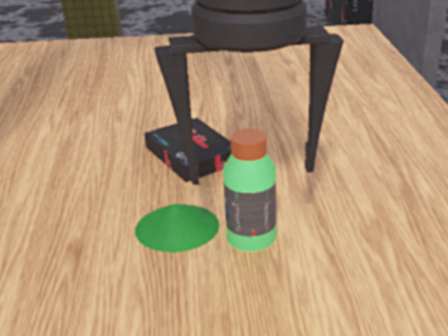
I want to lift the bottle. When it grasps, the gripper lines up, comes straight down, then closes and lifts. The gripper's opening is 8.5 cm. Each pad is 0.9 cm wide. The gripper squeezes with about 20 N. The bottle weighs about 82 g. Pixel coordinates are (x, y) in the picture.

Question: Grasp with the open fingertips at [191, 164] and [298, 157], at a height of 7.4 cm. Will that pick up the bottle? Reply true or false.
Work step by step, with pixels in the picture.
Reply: Way in: clear.
The fingers overlap it by 2.2 cm from their tips.
Width at the pads: 3.2 cm
Once gripped, the pads press on it about 30° from head-on.
Weight: about 82 g
Center of mass: [250, 194], 0.0 cm horizontally from the middle of where it's gripped
The pads can hold that.
Answer: true
